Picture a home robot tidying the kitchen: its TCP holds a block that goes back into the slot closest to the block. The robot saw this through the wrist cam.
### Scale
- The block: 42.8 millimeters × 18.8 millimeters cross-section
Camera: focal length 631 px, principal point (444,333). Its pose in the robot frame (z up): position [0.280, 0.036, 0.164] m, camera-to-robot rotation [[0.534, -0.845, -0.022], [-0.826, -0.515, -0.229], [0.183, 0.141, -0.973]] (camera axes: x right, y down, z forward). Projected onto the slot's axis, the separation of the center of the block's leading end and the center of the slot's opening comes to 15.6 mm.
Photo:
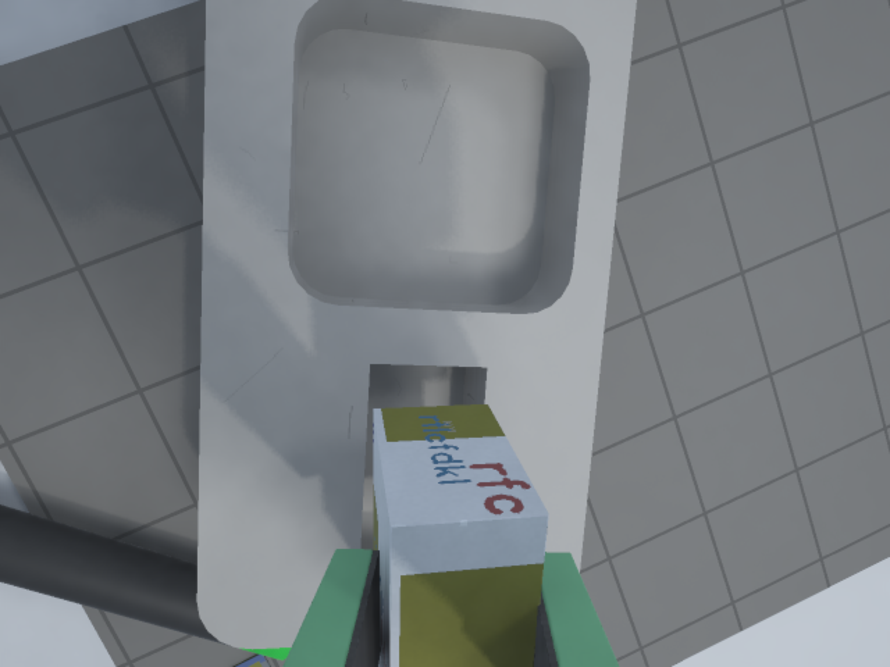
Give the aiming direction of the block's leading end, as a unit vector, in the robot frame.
[0.15, 0.08, -0.98]
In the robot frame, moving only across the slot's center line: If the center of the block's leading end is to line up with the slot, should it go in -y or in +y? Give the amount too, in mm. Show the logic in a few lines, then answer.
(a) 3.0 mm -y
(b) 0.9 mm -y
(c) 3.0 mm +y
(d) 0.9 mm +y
Move right ≈ 1.4 mm, along [0.79, -0.61, 0.00]
Move away from the camera ≈ 0.0 mm, along [-0.61, -0.79, 0.00]
y: 1.4 × -0.61 + 0.0 × -0.79 = -0.9 mm
Final answer: b
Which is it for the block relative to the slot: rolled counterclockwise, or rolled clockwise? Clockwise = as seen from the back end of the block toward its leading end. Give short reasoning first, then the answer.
Across its leading end, its midline runs from (373,522) to (480,514)
Matched to the slot, that would run from (373,519) to (480,517)
So it's rolled about 4° counterclockwise
Final answer: counterclockwise
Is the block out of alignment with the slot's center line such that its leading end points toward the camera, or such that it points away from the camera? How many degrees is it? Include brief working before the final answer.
If it were straight, the block would be seen about 26° from end-on
It's seen about 36° from end-on
Its back end leans 36 - 26 = 10° away from the camera, so its leading end points toward the camera
Final answer: toward, 10 deg
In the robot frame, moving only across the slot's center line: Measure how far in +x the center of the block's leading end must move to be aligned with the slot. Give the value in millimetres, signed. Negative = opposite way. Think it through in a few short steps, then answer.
Move right ≈ 1.4 mm, along [0.79, -0.61, 0.00]
Move away from the camera ≈ 0.0 mm, along [-0.61, -0.79, 0.00]
x: 1.4 × 0.79 + 0.0 × -0.61 = 1.1 mm
Final answer: 1.1
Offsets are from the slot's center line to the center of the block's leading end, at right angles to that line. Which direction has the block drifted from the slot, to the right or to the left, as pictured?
It has drifted to the left.
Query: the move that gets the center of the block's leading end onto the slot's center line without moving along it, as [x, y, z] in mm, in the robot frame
[1.2, -0.9, 0.0]
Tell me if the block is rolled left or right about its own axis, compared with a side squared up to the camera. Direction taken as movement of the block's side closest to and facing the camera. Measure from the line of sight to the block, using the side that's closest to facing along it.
right
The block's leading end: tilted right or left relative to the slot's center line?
right
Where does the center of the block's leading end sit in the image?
(427,518)
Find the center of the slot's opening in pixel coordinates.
(422,482)
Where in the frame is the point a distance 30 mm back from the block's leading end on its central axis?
(461,654)
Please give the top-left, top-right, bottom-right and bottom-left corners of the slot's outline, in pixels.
(370,363), (487,367), (470,590), (358,595)
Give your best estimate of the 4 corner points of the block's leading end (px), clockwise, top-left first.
(373,408), (487,403), (475,613), (373,623)
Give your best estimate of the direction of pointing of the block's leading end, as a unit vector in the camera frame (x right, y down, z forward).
[-0.17, -0.31, 0.94]
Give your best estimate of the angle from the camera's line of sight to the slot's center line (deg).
23 deg
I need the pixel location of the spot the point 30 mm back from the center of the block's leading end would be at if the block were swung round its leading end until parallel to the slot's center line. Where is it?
(464,619)
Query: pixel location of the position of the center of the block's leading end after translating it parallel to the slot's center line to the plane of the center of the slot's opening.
(415,484)
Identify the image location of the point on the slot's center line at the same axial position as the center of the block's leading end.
(435,515)
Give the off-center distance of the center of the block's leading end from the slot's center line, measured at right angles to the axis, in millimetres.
1.5 mm
